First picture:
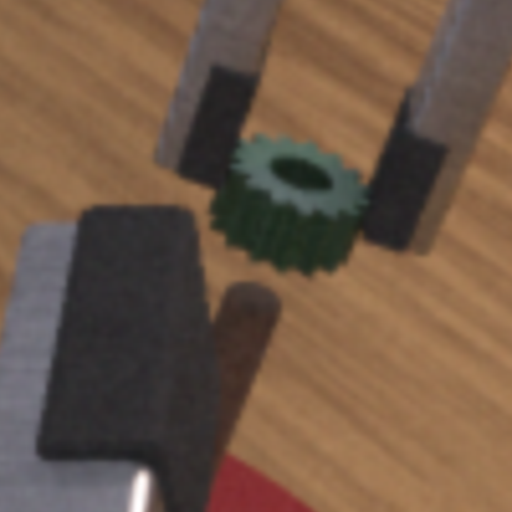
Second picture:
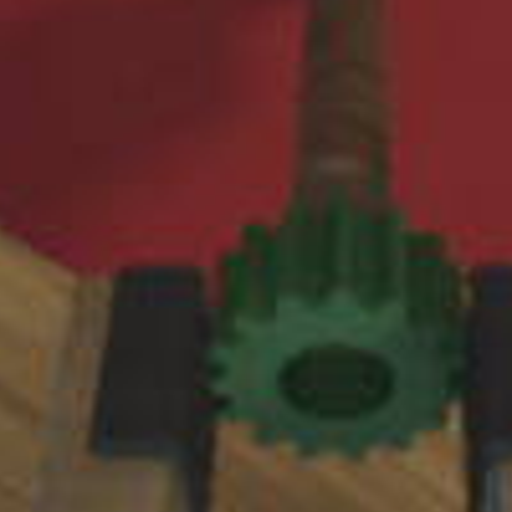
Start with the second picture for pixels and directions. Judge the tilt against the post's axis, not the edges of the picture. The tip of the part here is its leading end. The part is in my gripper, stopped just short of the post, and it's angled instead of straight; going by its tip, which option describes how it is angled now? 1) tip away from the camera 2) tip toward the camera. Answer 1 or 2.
2
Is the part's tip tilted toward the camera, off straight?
Yes.
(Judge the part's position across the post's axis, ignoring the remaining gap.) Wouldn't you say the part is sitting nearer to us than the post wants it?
No
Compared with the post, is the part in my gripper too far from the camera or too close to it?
It's too far from the camera.
